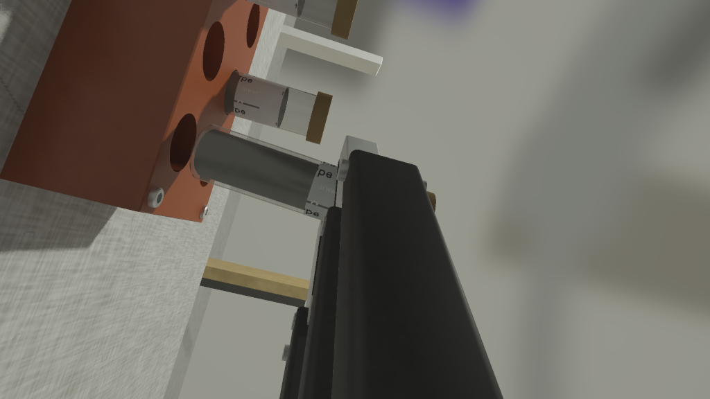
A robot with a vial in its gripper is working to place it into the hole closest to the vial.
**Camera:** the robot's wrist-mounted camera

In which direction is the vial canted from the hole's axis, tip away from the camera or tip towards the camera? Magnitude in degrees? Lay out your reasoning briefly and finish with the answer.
If it were straight, the vial would be seen about 73° from end-on
It's seen about 68° from end-on
Its tail end leans 73 - 68 = 5° towards the camera, so its tip points away from the camera
Answer: away, 5°
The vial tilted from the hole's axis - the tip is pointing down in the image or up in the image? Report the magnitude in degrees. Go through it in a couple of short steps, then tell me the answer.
Tip at (203, 150)
30 mm back along its center line: (285, 178)
If it were straight, that would be at (287, 173)
The difference has a component of 5.2 px down in the image
At about 2.8 px/mm, that's 5.2 / 2.8 = 1.9 mm
Its tail end leans asin(1.9 / 30) = 4° that way, so its tip points up in the image
Answer: up, 4°
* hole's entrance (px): (184, 142)
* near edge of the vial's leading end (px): (192, 147)
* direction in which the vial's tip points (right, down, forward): [-0.95, -0.32, -0.05]
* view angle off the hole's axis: 70°
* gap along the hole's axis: 7.2 mm
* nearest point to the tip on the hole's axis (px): (205, 148)
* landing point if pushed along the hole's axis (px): (182, 145)
